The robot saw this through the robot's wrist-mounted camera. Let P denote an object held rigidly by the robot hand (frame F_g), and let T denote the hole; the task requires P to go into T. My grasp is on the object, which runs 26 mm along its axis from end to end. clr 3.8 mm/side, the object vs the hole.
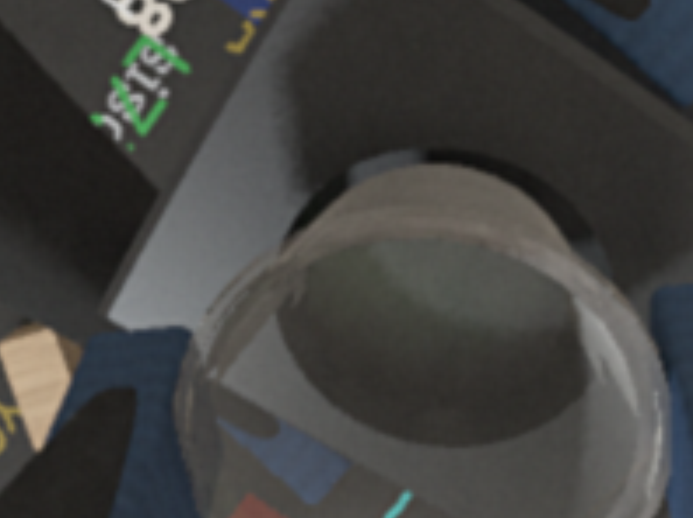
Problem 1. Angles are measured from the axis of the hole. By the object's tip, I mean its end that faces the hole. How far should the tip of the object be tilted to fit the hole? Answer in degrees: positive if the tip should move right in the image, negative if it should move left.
+3.6°
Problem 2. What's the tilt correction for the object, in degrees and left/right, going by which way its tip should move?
3.6° right
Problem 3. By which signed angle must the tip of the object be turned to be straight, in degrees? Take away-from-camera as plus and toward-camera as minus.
-3.6°
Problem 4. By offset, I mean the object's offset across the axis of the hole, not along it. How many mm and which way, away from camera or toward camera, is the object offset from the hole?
3.1 mm toward the camera.
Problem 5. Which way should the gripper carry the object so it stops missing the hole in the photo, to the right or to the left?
It should carry it to the right.
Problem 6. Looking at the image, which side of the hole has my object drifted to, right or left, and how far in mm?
Left, 0.9 mm
